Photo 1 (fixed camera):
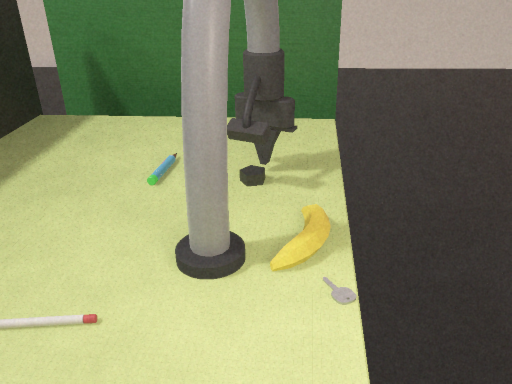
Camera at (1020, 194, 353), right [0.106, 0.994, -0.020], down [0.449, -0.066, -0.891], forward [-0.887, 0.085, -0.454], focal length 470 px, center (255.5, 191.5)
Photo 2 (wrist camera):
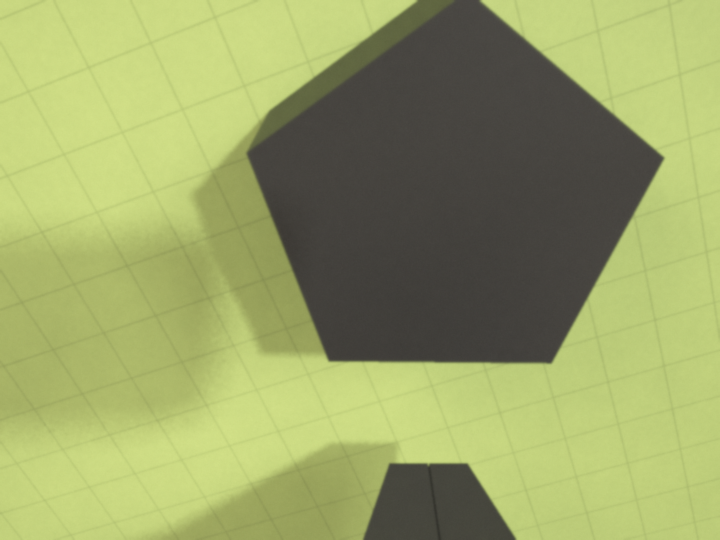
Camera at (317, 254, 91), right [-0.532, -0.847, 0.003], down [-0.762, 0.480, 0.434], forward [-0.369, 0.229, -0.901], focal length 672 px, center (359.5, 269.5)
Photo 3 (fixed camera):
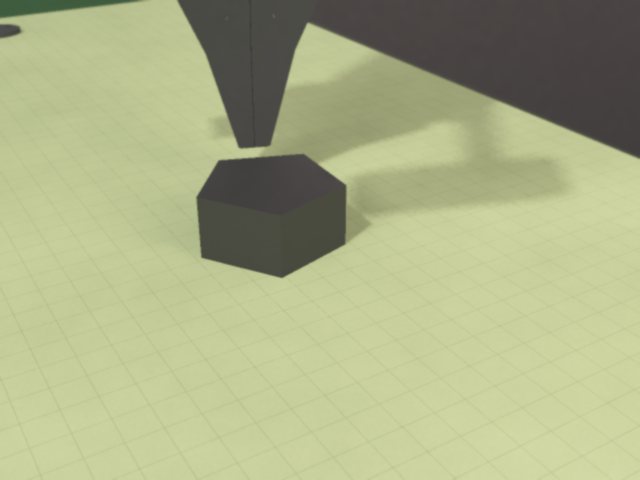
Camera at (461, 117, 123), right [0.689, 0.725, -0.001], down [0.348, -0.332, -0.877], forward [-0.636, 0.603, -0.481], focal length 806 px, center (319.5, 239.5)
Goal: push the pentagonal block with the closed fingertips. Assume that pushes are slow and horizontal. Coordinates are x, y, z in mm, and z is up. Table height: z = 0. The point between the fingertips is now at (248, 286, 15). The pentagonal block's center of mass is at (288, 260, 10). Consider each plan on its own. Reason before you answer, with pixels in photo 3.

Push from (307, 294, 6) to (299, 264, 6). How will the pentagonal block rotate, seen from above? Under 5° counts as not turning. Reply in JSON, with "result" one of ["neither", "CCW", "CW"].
Center of mass: (270, 211)
Path: (387, 210) to (301, 232)
Looking along the push, its line passes 9 mm left of the center of mass.
Pushing on the left turns it clockwise.
Answer: {"result": "CW"}

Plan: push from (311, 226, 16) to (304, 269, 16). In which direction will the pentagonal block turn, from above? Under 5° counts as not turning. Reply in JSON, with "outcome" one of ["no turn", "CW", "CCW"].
Center of mass: (270, 211)
Path: (227, 260) to (326, 202)
Looking along the push, its line passes 17 mm right of the center of mass.
Pushing on the right turns it counterclockwise.
Answer: {"outcome": "CCW"}

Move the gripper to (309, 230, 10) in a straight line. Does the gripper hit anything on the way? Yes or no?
Path of the gripper's tip: (251, 141) to (235, 270)
Height above the table: 15 mm to 10 mm
After 21 mm, a finger hits the pentagonal block at (228, 159).
Answer: Yes
